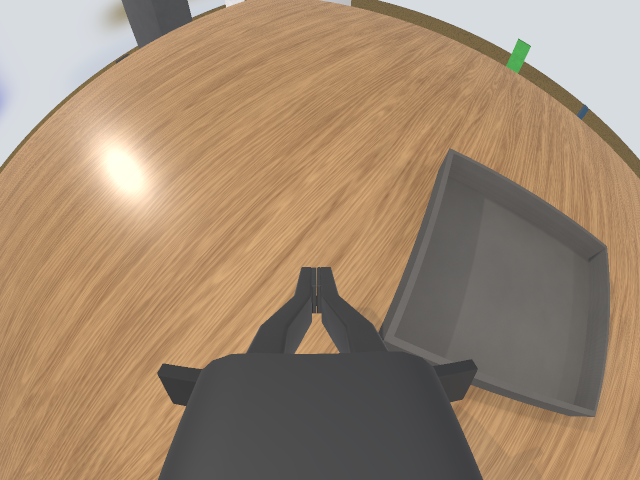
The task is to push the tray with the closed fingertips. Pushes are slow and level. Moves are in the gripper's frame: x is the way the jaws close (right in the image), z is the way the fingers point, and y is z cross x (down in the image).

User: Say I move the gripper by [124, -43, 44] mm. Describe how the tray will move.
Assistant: It slides, and turns clockwise by about 20° (seen from above).

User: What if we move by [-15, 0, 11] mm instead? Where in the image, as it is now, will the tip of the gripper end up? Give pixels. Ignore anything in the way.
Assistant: [291, 271]

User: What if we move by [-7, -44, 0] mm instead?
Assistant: [302, 203]
